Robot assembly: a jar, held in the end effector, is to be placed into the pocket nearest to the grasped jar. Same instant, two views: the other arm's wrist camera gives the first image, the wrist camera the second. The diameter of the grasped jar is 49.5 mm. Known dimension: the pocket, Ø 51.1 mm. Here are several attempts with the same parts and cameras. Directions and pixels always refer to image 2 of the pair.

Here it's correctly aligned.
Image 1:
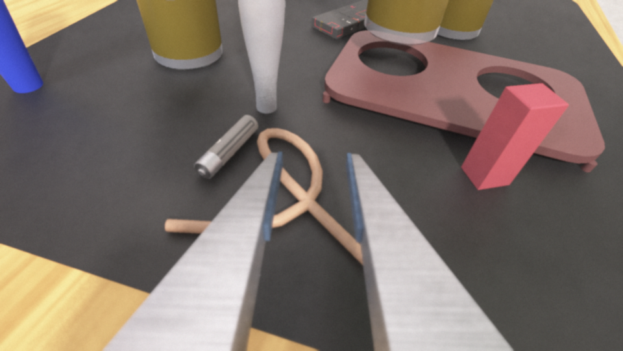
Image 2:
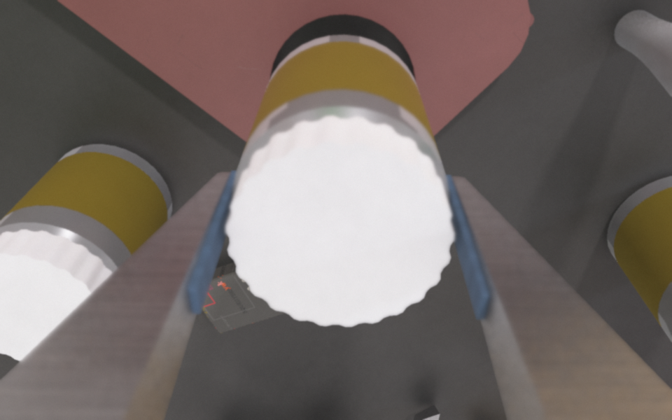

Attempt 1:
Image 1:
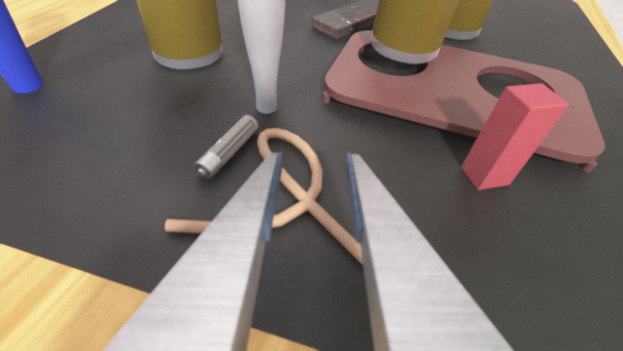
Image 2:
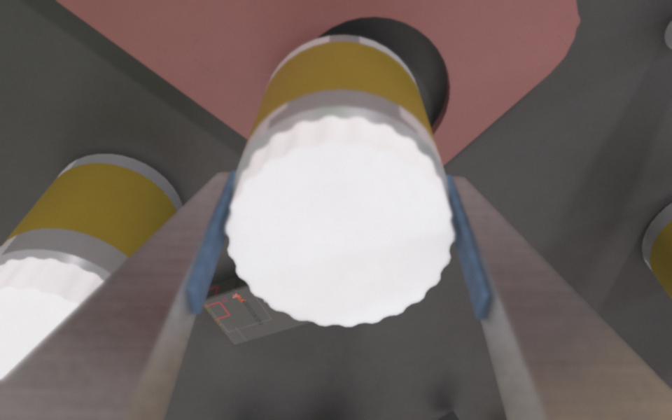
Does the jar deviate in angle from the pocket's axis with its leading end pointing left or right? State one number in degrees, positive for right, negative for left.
0
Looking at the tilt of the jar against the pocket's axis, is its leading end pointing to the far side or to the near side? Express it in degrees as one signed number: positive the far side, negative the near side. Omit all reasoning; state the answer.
3
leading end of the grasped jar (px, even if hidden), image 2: [342, 112]
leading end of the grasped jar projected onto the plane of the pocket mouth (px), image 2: [342, 105]
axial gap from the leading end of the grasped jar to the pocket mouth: 5 mm

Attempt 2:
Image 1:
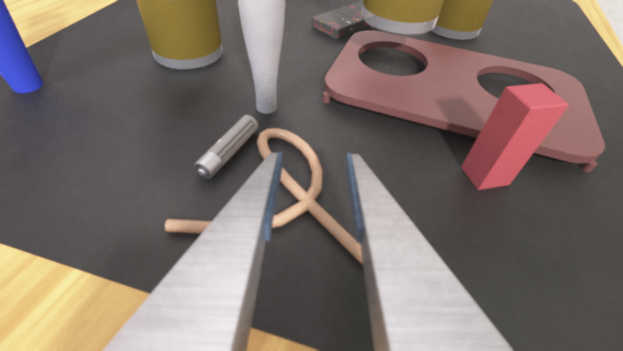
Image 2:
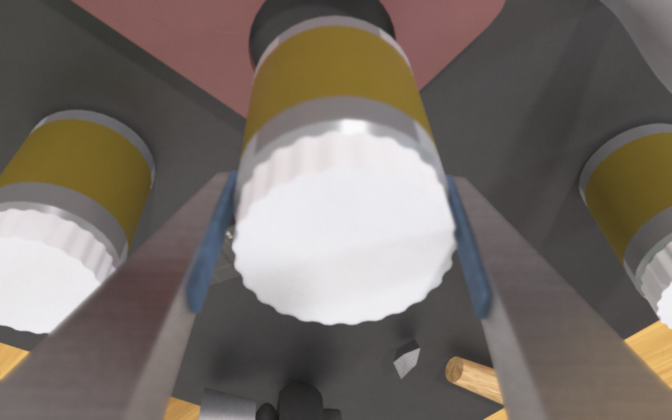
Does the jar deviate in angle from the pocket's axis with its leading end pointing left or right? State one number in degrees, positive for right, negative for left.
0
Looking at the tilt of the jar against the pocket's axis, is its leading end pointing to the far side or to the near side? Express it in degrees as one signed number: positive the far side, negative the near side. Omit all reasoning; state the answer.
0
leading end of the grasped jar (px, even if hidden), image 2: [333, 92]
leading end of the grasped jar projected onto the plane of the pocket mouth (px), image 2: [330, 55]
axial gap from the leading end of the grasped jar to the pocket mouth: 26 mm

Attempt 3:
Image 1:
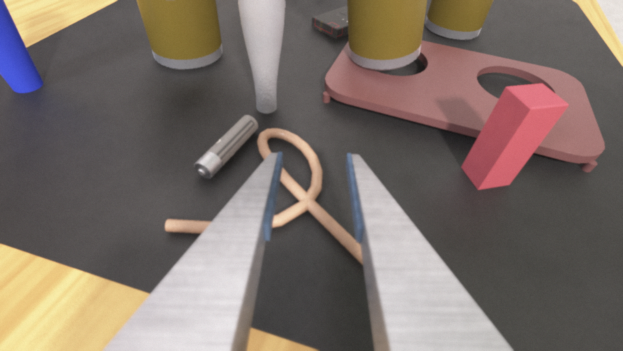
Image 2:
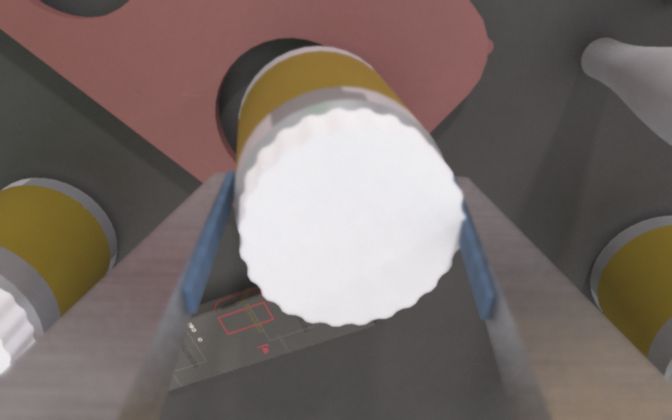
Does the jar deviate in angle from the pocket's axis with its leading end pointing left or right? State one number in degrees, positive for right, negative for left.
-10
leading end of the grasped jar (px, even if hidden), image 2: [316, 123]
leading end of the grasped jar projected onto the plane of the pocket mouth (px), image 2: [317, 120]
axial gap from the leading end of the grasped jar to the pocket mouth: 4 mm

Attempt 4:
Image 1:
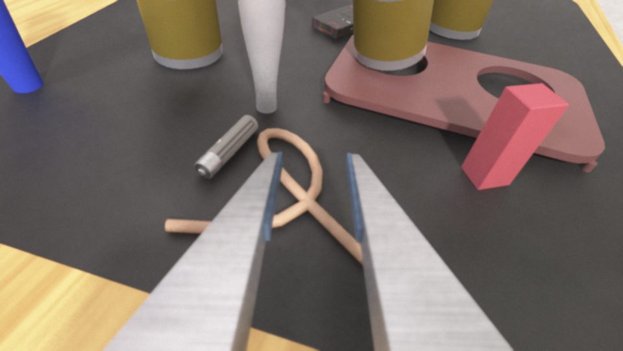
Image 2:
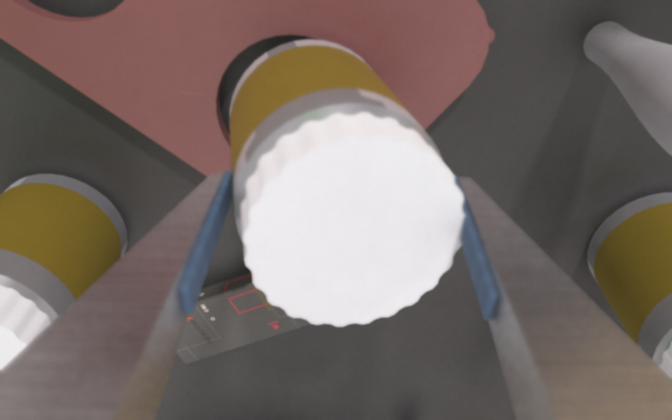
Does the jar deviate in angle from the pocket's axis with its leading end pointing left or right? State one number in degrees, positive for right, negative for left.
-11
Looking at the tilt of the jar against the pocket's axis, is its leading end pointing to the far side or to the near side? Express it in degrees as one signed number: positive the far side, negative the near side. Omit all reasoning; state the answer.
4
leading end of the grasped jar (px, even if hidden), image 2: [308, 117]
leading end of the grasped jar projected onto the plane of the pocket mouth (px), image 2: [309, 110]
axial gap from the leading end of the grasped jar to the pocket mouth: 6 mm

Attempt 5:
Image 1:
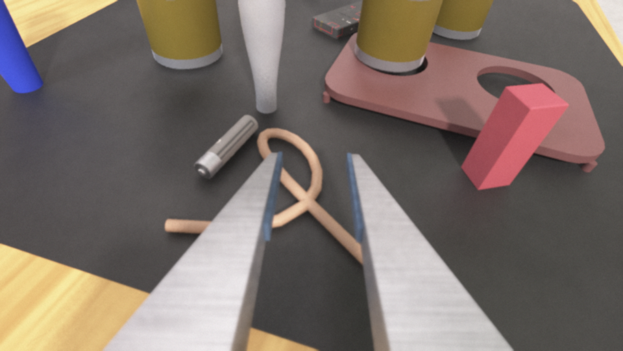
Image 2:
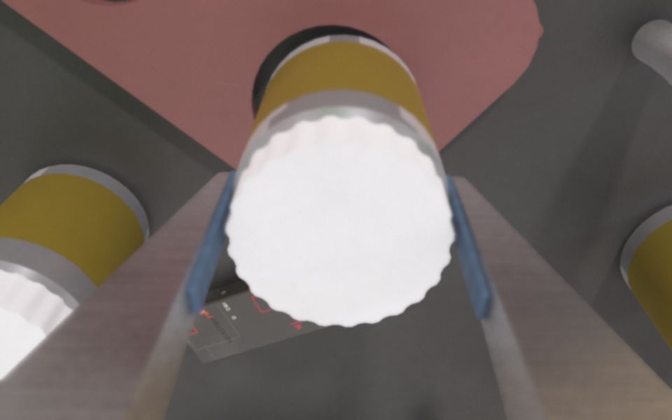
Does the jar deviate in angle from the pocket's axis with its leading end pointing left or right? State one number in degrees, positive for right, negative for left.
0
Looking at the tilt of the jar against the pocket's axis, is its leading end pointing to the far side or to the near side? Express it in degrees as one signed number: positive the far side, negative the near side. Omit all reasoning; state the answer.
0
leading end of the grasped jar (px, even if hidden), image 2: [342, 112]
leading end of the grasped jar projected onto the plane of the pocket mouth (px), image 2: [342, 111]
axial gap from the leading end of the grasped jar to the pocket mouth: 0 mm
